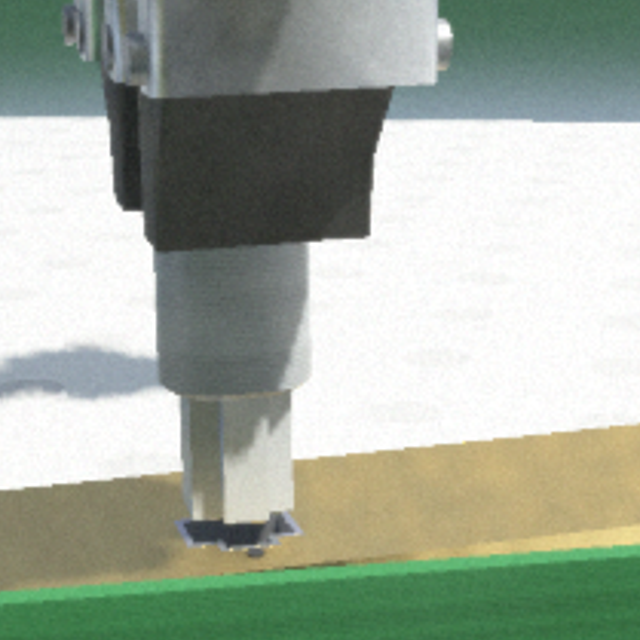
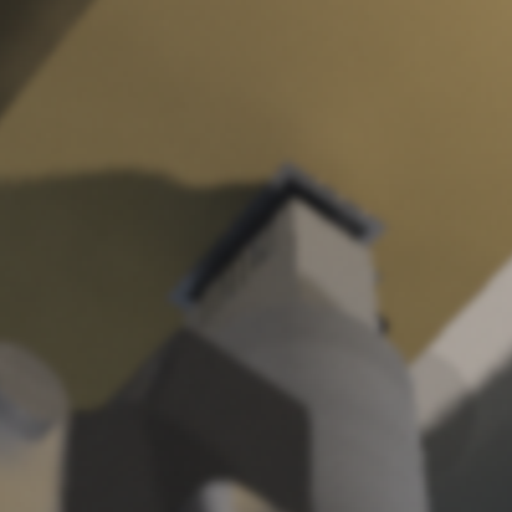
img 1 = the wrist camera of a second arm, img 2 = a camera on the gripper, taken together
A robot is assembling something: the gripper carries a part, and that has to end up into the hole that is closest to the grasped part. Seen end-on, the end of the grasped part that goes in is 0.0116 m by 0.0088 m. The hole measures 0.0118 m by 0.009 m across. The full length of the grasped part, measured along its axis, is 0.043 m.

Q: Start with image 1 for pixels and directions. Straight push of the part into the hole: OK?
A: Yes. It's lined up and straight, so guide it straight in.
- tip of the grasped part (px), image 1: (237, 506)
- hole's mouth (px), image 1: (238, 527)
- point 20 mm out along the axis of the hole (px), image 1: (233, 360)
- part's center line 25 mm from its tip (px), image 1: (232, 293)
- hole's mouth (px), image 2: (276, 262)
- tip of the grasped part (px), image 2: (277, 282)
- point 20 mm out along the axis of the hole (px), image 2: (281, 435)
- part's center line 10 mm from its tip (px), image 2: (280, 366)
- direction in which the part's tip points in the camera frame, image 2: [-0.05, -0.59, 0.81]
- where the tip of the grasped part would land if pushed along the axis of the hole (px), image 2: (276, 262)
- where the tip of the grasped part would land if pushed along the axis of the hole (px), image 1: (238, 527)
